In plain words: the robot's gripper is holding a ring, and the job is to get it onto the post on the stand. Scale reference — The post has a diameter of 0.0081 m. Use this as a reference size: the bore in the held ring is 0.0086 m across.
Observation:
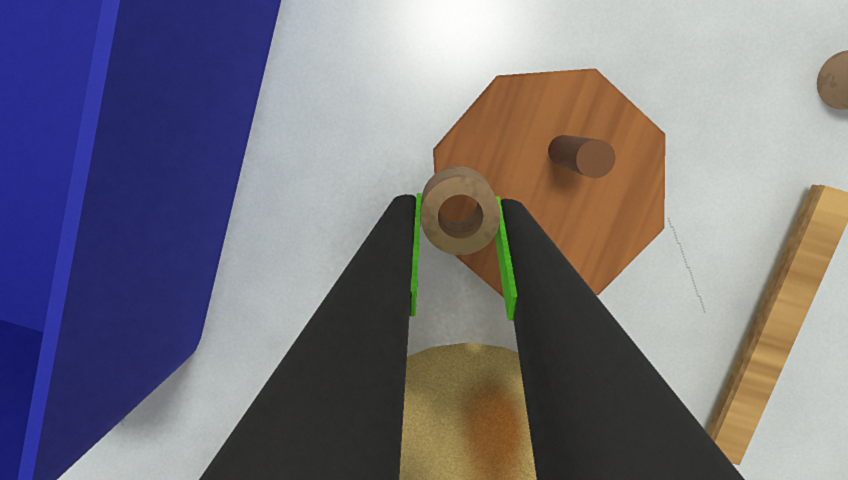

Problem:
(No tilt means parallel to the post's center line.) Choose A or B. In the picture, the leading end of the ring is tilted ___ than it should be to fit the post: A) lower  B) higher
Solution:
B
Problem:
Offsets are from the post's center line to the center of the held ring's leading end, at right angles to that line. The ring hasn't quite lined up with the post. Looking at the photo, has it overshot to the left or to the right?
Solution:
It has overshot to the left.
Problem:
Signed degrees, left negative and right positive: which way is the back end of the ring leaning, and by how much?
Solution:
+2°
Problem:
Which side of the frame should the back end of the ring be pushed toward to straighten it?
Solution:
Left
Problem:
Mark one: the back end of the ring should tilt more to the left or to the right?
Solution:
left
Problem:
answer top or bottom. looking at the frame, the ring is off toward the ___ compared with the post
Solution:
bottom
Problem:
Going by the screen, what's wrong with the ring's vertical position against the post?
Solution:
It's low
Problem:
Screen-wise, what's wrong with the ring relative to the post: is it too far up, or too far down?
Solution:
It's too far down on the screen.
